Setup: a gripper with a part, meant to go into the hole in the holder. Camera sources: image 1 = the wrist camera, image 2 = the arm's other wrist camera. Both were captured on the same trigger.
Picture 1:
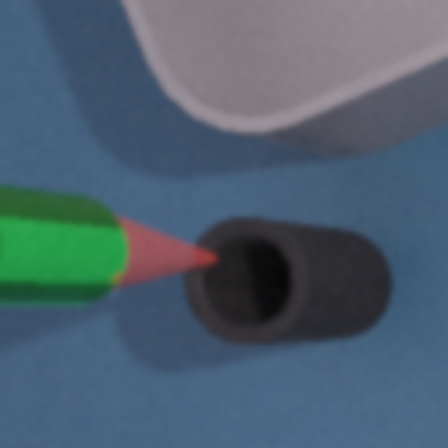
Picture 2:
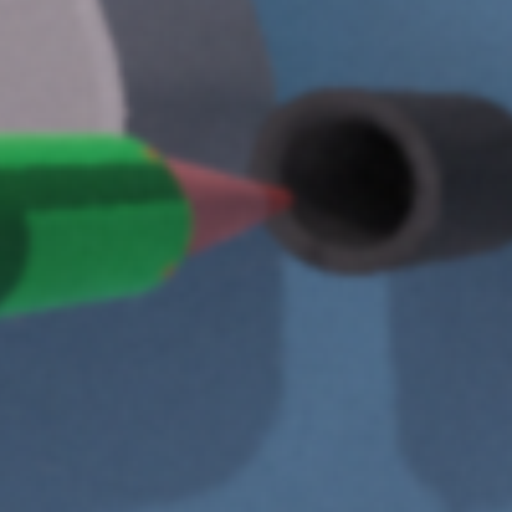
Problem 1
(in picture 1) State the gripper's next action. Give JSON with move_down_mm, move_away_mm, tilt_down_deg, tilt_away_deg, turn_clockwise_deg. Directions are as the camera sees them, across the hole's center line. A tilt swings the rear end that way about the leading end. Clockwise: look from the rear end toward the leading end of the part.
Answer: {"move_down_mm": 3.5, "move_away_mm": -2.6, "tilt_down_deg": 0, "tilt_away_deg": 0, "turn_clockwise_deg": 0}

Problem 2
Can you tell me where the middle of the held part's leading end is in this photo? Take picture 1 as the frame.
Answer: (211, 258)

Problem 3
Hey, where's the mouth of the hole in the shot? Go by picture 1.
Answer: (244, 281)

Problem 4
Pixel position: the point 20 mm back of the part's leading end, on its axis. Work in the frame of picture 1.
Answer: (137, 254)

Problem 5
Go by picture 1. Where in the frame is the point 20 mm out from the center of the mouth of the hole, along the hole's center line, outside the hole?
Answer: (176, 278)

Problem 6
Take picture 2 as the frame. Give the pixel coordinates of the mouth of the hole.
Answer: (343, 183)

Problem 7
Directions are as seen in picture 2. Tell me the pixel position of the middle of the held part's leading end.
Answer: (286, 199)

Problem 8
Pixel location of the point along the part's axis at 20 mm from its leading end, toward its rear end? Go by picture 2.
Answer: (190, 207)

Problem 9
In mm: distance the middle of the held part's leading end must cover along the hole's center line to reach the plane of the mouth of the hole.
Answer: 5.8 mm

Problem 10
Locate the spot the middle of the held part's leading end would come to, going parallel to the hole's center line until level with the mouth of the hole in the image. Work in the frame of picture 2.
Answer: (310, 197)

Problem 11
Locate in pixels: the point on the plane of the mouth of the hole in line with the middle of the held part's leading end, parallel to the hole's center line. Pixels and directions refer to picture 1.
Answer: (230, 260)
